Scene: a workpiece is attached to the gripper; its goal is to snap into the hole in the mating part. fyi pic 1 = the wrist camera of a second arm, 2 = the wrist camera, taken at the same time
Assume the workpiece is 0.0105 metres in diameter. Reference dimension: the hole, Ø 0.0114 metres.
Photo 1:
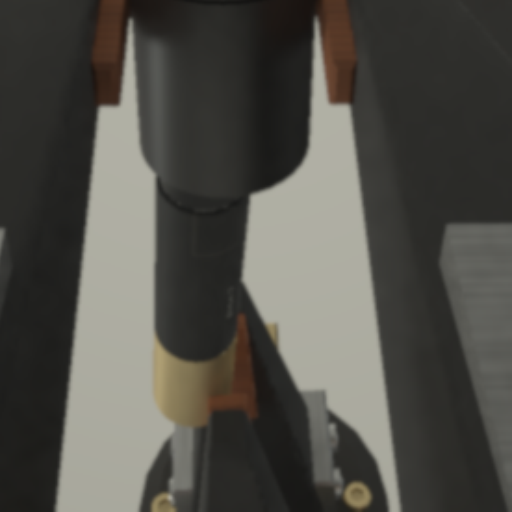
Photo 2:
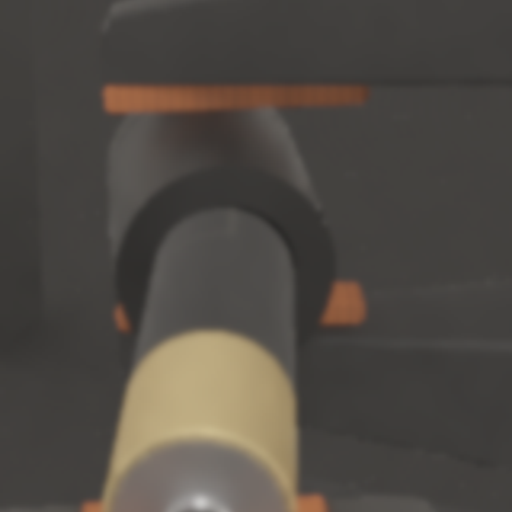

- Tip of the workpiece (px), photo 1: [204, 174]
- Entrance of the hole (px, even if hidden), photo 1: [224, 136]
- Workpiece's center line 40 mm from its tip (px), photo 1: [193, 374]
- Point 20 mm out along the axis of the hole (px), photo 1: [225, 269]
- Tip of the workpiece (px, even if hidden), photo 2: [223, 274]
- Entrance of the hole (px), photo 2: [225, 275]
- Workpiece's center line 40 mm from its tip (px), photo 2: [202, 491]
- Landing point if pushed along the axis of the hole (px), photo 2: [217, 248]
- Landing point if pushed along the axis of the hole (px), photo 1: [203, 132]

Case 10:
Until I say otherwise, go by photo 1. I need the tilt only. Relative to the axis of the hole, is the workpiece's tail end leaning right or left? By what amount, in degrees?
Left, 3°

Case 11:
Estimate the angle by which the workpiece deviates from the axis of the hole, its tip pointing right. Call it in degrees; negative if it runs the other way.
+3

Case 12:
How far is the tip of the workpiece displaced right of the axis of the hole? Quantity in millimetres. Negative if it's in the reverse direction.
-2.2

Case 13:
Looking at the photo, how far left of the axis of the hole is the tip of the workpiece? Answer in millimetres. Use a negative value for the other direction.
+2.2

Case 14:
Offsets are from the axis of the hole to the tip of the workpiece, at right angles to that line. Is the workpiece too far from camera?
Yes

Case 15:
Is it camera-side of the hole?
No.

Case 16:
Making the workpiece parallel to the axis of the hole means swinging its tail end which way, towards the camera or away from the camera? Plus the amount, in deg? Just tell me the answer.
Towards, 6°

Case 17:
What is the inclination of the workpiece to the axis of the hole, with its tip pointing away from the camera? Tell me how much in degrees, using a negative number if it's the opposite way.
-6

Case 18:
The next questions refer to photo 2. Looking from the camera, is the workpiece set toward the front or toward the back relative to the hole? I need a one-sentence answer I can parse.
It is set toward the front.

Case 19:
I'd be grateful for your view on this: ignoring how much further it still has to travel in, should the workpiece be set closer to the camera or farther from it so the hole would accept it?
farther
